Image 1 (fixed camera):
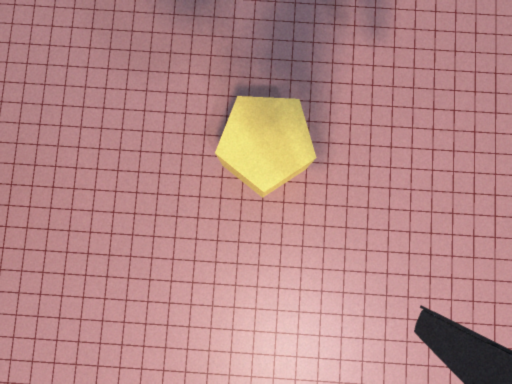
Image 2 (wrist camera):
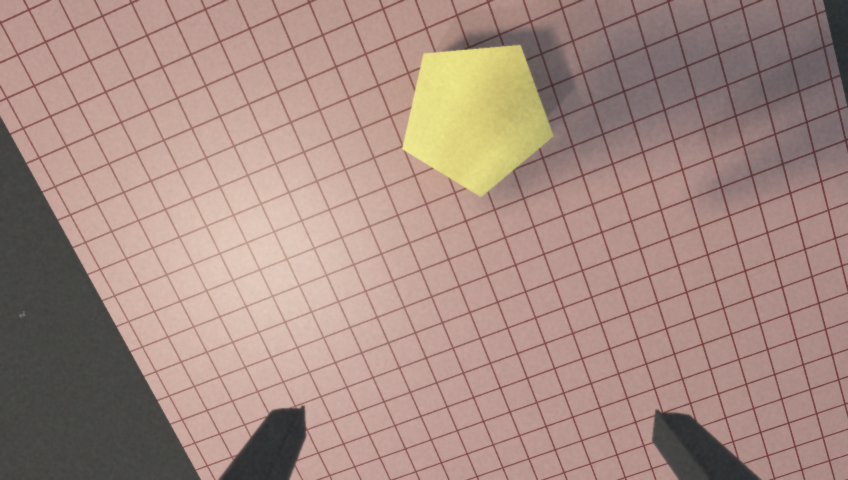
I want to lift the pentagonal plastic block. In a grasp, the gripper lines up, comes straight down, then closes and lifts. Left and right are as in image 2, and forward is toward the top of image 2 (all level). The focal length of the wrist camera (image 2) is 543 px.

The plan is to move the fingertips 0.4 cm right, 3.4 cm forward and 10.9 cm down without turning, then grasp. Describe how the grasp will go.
It slips out as the fingers close.

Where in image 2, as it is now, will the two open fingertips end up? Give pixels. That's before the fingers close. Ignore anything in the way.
(375, 181) and (554, 183)
